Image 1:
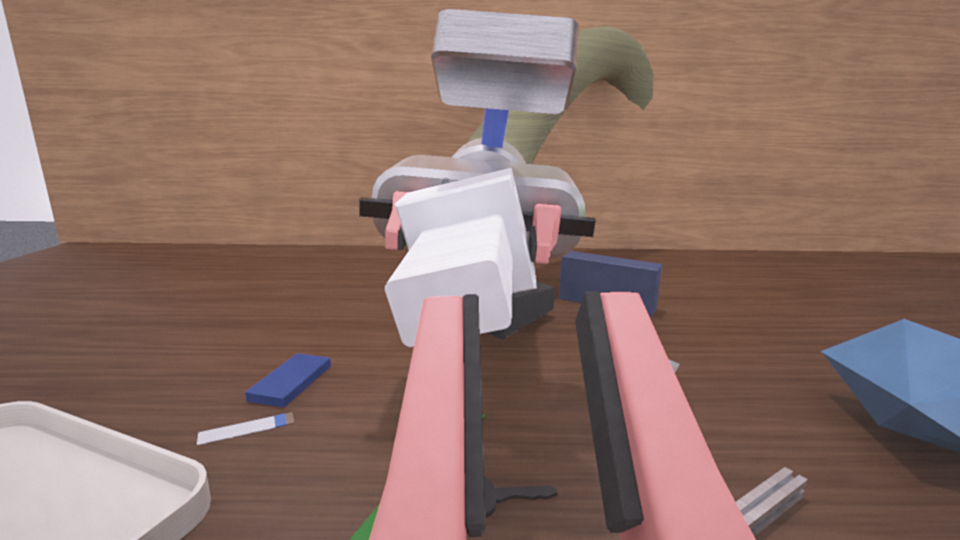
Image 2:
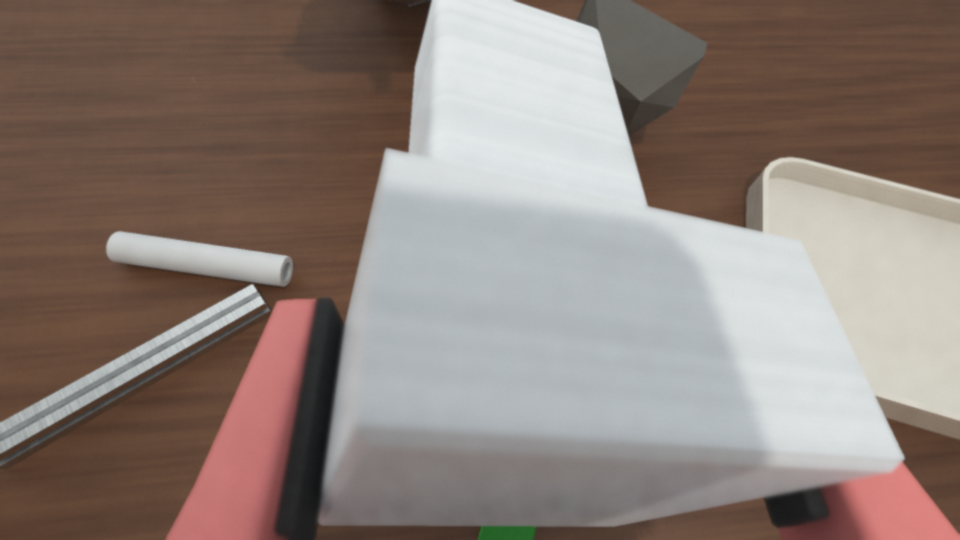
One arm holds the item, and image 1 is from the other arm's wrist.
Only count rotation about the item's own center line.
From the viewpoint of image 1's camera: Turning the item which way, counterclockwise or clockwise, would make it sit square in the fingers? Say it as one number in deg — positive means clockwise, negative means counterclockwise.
18
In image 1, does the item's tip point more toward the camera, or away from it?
toward
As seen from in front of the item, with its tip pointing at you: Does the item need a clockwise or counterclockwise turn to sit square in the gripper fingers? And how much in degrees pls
clockwise, 18°
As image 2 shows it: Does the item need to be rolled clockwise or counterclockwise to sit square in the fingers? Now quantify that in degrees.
counterclockwise, 18°
